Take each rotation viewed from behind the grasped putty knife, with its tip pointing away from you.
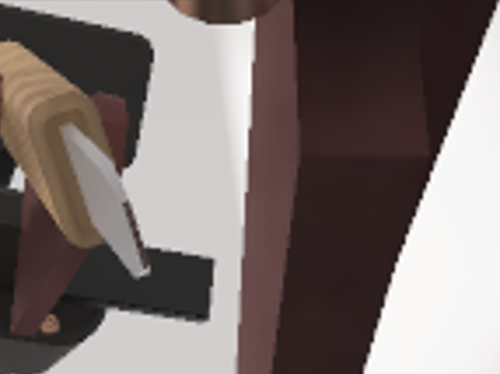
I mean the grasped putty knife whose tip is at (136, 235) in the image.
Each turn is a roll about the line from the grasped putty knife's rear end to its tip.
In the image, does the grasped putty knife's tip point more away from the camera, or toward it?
toward

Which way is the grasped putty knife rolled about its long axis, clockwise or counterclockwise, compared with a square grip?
clockwise
